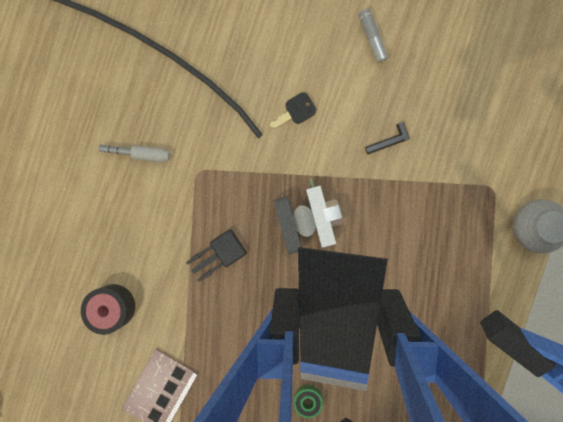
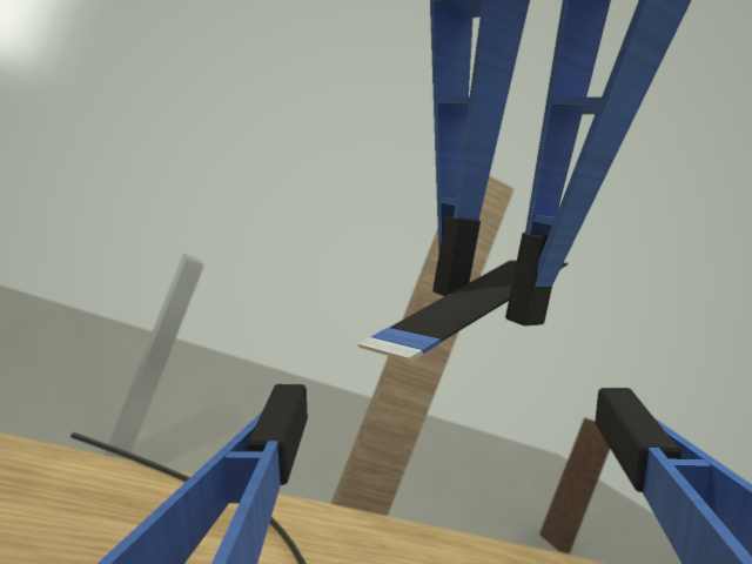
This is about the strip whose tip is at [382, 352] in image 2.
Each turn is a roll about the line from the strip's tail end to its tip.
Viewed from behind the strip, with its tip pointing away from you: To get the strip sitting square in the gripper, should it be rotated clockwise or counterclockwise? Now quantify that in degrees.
11° counterclockwise
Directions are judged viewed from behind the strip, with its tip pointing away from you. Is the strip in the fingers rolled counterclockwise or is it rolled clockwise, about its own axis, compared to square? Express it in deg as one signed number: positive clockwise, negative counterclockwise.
11
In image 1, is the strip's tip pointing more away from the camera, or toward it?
away
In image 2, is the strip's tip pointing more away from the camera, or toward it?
toward
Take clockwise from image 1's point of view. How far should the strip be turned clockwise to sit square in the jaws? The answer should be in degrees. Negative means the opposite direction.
-11
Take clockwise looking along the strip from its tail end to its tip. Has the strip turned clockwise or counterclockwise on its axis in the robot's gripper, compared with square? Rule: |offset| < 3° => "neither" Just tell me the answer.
clockwise
